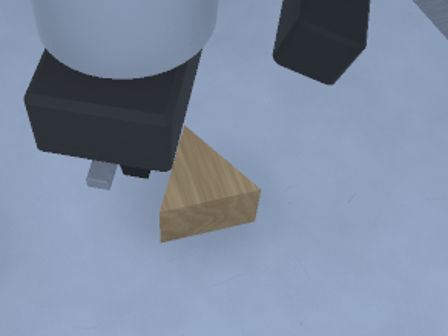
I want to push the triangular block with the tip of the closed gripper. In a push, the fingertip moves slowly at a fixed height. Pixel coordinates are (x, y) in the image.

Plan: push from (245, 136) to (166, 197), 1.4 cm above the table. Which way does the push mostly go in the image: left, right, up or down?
left

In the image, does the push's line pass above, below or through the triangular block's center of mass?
Above it

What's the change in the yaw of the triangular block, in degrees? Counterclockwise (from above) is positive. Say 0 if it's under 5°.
58
